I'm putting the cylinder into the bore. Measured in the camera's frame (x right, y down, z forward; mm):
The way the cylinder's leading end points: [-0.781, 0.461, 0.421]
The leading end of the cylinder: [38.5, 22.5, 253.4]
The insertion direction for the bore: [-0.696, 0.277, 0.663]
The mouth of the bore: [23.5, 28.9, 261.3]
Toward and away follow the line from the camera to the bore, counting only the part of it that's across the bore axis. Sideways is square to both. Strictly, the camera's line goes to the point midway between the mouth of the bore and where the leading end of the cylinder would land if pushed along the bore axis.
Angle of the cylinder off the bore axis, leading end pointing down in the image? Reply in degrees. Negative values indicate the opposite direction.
+11

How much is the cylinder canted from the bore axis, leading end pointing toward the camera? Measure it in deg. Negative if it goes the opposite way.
+15

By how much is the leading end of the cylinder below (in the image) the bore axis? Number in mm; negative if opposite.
-1

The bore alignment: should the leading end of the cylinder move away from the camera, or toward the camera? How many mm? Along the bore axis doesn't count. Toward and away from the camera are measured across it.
toward, 5 mm
